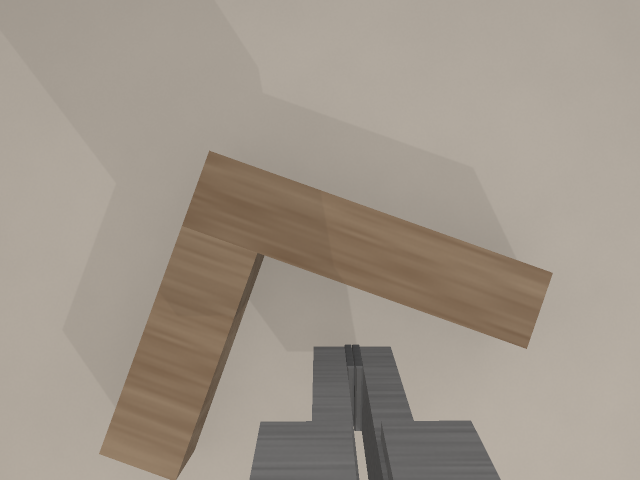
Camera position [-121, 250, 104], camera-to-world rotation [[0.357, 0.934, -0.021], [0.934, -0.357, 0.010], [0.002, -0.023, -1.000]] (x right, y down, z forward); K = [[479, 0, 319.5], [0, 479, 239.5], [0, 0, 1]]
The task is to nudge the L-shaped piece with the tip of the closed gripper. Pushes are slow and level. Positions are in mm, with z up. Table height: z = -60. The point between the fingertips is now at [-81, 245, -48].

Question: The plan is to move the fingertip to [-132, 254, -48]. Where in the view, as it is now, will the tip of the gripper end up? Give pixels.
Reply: [320, 211]

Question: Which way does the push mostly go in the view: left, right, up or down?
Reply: up

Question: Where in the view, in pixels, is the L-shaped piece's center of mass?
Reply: [294, 287]

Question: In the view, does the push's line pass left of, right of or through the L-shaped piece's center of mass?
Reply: Right of it

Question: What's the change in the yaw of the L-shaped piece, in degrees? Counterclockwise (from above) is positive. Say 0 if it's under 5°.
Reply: 24

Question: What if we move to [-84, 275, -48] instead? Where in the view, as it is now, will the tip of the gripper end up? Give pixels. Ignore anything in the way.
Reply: [434, 331]

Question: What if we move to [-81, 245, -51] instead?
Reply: [350, 372]
